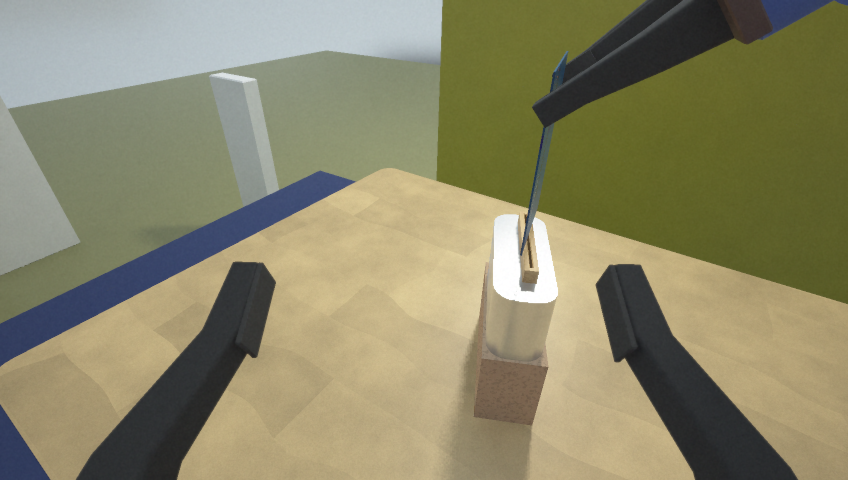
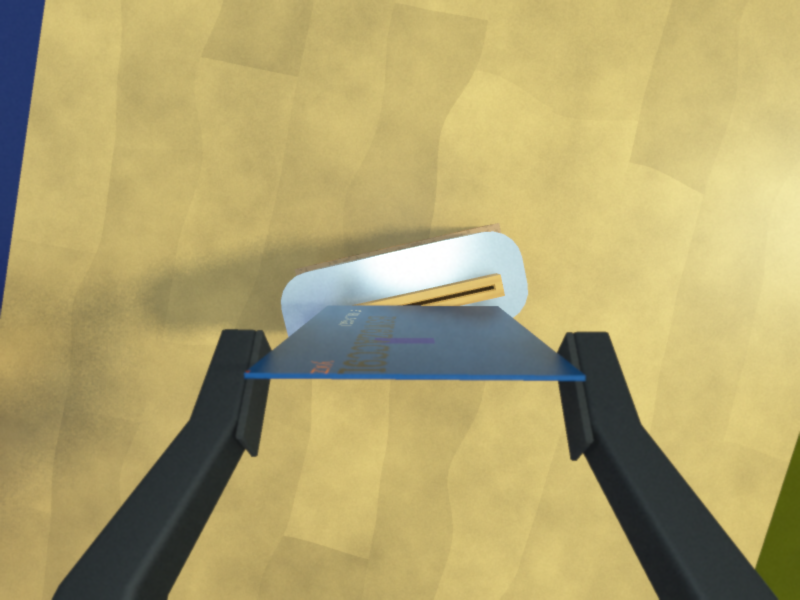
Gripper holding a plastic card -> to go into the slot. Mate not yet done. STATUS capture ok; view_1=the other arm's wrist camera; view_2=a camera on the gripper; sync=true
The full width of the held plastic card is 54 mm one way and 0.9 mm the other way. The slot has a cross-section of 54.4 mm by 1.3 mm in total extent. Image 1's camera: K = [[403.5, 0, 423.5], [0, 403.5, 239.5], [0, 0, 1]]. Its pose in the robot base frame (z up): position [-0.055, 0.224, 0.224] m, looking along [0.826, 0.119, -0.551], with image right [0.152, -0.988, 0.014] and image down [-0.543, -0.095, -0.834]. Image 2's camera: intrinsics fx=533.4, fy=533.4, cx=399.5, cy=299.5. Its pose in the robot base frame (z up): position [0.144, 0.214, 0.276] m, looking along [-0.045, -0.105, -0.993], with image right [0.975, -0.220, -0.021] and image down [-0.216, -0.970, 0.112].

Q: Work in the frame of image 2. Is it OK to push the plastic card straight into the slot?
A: No. Twist the plastic card 13° counterclockwise, as seen from its back end. Then guide it straight in.
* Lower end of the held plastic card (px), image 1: [529, 229]
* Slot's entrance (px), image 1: [528, 238]
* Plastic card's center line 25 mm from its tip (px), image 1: [537, 188]
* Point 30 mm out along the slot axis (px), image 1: [537, 189]
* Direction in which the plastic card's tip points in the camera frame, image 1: [-0.02, 0.83, 0.55]
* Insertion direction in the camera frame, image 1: [-0.01, 0.83, 0.55]
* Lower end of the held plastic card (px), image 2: [412, 307]
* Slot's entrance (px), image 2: [412, 305]
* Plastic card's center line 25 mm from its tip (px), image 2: [412, 318]
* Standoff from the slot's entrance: 5.8 mm
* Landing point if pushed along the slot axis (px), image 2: [412, 304]
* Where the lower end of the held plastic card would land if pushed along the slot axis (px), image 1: [528, 238]
